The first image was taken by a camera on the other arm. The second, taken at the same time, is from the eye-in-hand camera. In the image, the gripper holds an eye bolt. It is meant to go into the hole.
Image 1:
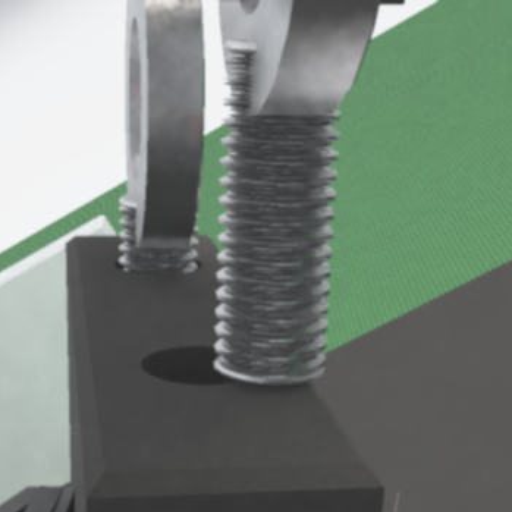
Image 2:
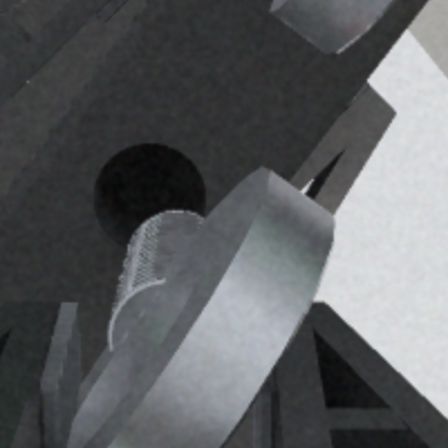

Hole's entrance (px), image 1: [201, 364]
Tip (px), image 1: [269, 370]
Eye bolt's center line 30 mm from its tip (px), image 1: [286, 7]
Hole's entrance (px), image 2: [149, 198]
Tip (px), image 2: [178, 258]
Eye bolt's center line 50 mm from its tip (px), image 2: [157, 434]
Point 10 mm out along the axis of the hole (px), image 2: [144, 220]
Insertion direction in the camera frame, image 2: [0.01, -0.19, 0.98]
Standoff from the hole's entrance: 0.4 mm
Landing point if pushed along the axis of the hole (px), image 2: [178, 257]
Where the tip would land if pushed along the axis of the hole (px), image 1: [268, 374]
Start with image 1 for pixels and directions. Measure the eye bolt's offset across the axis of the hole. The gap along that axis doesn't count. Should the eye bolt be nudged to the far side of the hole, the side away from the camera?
Yes
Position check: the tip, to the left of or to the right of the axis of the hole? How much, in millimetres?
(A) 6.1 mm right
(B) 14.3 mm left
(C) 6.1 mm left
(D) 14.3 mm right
A
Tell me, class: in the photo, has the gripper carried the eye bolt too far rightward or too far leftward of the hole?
It has carried it too far rightward.
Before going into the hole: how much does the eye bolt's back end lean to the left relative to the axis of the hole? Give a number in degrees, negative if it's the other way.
0
